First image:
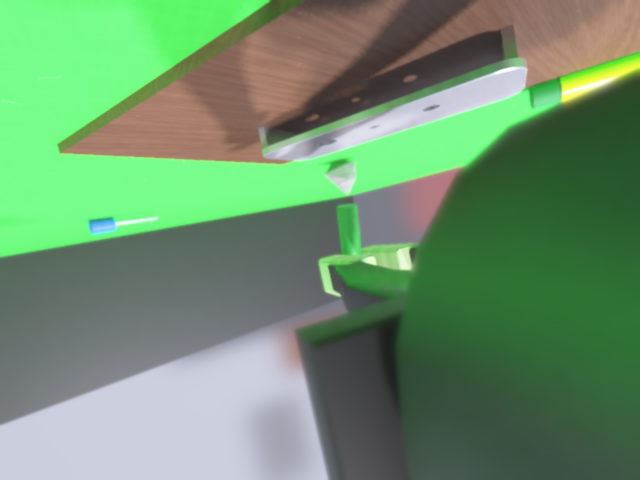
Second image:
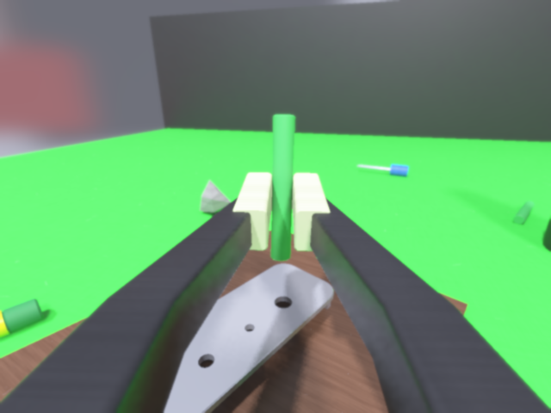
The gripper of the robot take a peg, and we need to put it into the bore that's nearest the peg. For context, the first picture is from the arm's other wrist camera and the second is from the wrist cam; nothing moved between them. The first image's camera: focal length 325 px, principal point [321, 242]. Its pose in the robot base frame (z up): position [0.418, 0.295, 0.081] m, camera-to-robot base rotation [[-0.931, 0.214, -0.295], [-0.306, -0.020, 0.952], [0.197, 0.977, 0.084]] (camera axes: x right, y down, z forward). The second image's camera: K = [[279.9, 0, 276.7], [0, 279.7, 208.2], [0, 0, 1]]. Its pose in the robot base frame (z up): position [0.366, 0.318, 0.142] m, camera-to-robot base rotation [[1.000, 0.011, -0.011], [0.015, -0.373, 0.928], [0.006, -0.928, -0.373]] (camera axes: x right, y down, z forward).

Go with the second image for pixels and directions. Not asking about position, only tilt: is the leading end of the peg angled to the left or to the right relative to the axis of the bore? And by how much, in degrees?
left, 1 degree
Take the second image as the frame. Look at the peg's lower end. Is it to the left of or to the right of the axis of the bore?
left
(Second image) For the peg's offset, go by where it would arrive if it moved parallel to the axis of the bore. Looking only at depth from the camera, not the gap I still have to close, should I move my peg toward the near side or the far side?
Toward the far side.
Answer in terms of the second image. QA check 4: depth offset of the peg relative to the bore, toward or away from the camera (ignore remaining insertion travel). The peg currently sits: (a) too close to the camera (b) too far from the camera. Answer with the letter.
a
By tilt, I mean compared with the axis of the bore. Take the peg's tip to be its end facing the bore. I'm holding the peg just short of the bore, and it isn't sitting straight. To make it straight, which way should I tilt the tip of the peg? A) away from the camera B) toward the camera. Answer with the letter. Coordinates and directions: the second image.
A
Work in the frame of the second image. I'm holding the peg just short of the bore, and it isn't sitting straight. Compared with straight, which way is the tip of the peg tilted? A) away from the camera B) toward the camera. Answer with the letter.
B
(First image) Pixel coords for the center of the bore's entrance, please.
[326, 142]
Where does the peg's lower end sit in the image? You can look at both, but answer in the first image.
[346, 205]
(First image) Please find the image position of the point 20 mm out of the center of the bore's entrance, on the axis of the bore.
[336, 190]
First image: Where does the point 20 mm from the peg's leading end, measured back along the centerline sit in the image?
[352, 252]
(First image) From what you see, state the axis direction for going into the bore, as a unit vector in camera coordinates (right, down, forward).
[-0.20, -0.98, -0.08]
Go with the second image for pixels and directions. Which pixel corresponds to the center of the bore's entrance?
[283, 302]
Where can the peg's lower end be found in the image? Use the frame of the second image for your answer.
[280, 257]
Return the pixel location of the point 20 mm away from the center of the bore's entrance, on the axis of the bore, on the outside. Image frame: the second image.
[283, 265]
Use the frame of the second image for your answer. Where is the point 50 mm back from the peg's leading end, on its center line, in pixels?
[283, 132]
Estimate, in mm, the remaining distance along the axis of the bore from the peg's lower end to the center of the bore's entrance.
26.8 mm
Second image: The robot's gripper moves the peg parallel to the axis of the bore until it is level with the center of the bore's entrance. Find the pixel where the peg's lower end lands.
[280, 308]
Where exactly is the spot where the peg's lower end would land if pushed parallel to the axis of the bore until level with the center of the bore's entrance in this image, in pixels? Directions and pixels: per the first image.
[333, 139]
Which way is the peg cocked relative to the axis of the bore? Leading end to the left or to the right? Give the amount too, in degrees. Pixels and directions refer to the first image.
right, 4 degrees
